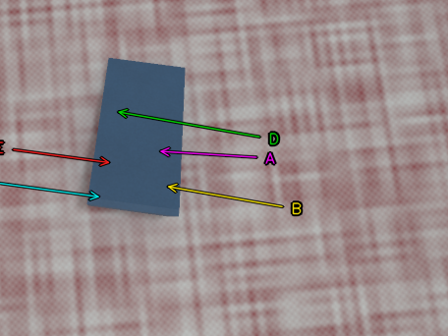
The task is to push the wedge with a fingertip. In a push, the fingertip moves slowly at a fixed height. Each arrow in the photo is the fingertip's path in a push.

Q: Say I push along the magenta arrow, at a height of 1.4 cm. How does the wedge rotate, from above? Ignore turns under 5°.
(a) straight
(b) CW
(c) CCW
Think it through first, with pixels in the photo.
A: The push goes from (256, 157) to (161, 151).
In the photo, it goes mostly left.
The center of mass is at (136, 153).
The push's line passes through the center of mass.
Pushing left, through the center of mass, slides it with almost no turn.
Answer: a
